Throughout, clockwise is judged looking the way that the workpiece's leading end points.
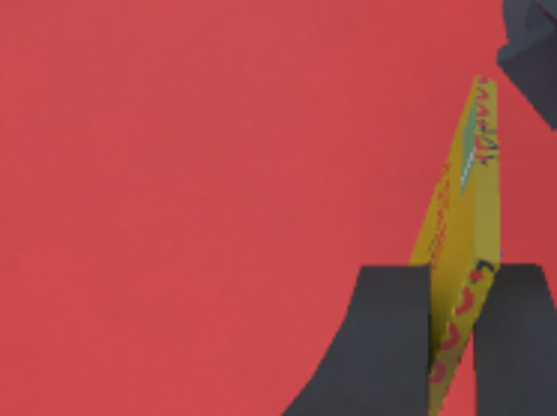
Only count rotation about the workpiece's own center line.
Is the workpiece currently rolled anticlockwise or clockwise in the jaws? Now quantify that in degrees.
Clockwise, 17.7°
